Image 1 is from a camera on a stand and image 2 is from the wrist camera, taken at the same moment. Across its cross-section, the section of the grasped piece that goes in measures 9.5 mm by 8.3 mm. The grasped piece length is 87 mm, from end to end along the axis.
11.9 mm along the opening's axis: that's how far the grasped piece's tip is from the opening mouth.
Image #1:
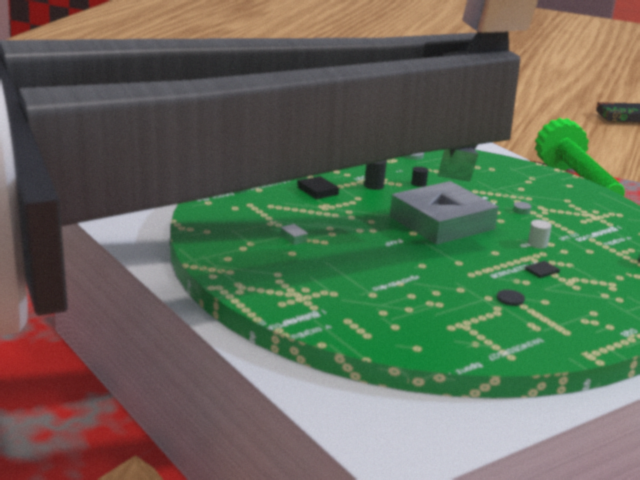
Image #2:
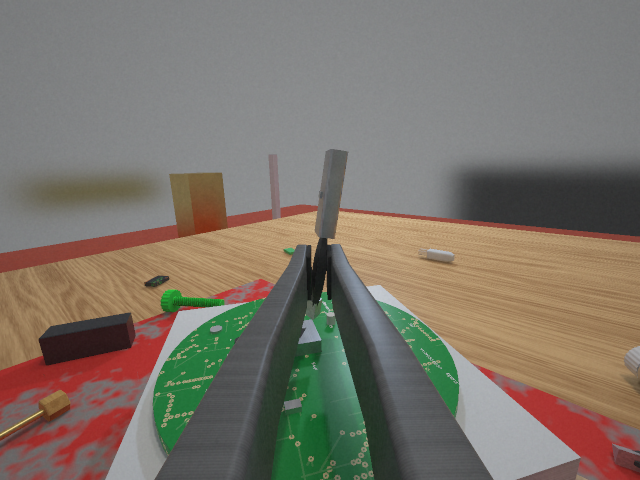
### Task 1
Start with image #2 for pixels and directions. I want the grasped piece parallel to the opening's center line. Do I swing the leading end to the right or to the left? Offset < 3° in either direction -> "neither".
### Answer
right
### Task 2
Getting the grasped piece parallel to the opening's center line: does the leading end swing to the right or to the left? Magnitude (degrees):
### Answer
10° right
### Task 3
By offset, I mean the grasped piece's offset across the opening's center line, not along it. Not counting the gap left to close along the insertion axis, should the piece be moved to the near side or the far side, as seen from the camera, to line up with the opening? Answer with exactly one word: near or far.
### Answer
far
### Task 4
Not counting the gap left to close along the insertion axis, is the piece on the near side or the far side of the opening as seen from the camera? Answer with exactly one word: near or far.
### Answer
near
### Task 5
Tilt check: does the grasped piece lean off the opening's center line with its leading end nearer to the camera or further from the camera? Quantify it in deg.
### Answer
2° nearer
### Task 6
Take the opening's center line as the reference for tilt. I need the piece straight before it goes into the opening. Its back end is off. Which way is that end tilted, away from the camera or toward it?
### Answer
Away from the camera.
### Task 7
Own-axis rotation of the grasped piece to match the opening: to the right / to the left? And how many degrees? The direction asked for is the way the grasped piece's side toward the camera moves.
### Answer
6° right
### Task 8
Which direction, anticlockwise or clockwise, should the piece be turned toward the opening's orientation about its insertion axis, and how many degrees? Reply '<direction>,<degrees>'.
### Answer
anticlockwise,6
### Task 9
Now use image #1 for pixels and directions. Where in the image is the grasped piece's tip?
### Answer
(452,174)
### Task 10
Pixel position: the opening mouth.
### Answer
(445,200)
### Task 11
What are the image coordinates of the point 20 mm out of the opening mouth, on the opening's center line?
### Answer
(453,136)
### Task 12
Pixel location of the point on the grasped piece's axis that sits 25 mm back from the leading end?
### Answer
(475,94)
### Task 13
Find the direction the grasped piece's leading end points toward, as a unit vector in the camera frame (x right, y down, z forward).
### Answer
[-0.18, 0.82, 0.54]
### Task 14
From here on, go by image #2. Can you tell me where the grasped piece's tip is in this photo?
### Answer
(312,315)
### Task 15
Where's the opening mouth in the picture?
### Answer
(298,332)
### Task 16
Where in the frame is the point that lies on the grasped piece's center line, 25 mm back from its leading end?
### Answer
(318,272)
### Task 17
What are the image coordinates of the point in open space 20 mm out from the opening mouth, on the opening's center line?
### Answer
(296,299)
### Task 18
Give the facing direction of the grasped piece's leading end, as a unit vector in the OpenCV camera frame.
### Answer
[-0.14, 0.97, 0.20]
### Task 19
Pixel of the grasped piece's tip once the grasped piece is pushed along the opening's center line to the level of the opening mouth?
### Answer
(312,335)
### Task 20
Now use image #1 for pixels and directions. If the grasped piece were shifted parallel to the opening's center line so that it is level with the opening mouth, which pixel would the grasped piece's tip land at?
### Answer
(447,213)
